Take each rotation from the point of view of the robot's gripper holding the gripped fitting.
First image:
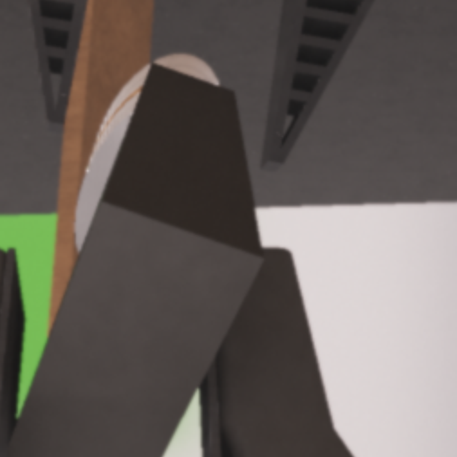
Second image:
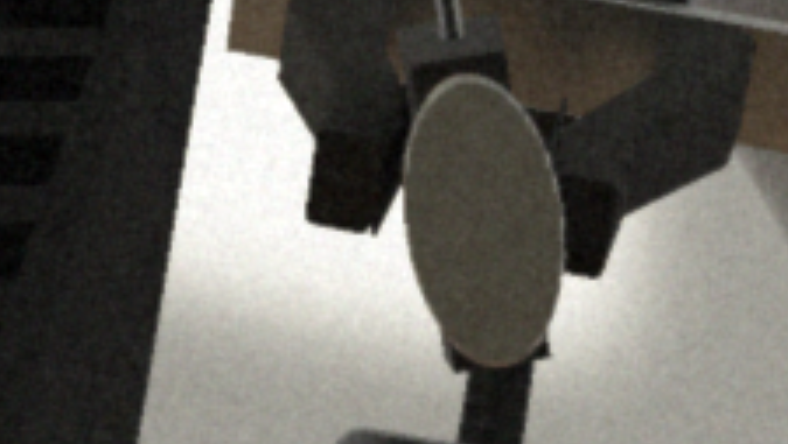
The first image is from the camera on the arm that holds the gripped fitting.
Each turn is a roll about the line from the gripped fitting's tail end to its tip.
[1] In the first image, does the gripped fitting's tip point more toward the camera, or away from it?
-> away

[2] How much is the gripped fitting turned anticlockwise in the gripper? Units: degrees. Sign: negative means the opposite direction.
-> -19

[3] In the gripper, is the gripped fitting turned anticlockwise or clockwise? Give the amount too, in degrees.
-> 19 degrees clockwise
